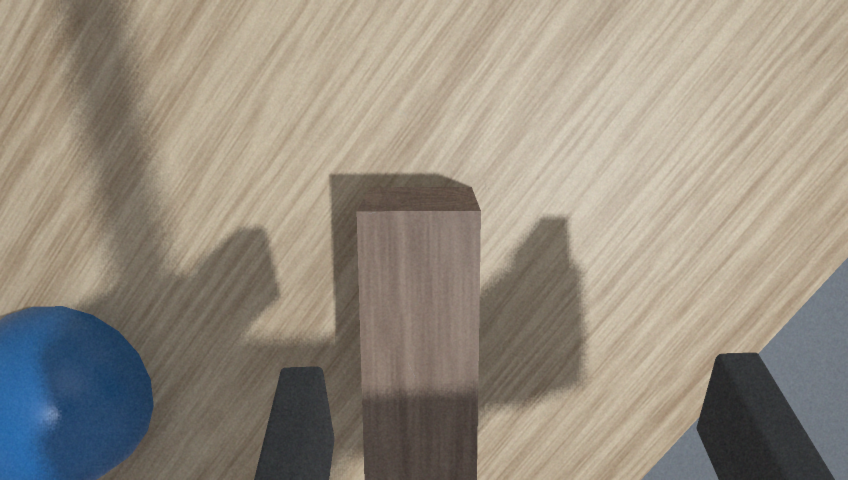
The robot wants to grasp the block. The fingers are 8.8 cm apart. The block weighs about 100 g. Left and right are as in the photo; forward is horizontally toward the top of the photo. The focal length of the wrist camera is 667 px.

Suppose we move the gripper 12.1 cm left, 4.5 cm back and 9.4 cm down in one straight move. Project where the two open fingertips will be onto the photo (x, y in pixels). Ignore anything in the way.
[58, 393] and [282, 386]

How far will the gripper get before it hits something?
About 8.7 cm
